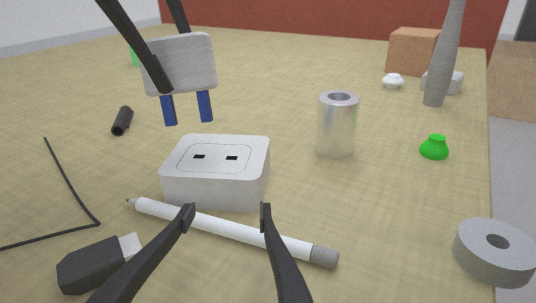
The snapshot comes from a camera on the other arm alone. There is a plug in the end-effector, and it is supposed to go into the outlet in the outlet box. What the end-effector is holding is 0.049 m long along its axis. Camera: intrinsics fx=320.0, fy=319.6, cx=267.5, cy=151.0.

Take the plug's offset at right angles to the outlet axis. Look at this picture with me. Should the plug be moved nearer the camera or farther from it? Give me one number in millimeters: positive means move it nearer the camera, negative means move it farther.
-5 mm
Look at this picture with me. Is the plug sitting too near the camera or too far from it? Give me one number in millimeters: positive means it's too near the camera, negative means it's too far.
+5 mm
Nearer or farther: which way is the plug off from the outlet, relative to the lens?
Nearer
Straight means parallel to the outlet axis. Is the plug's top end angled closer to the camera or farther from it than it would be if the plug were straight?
It's angled farther from the camera.
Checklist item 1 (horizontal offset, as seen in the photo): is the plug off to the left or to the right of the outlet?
Left
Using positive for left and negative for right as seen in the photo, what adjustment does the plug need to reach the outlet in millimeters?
-13 mm
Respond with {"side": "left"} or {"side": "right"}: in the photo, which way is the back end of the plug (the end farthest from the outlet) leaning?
{"side": "left"}
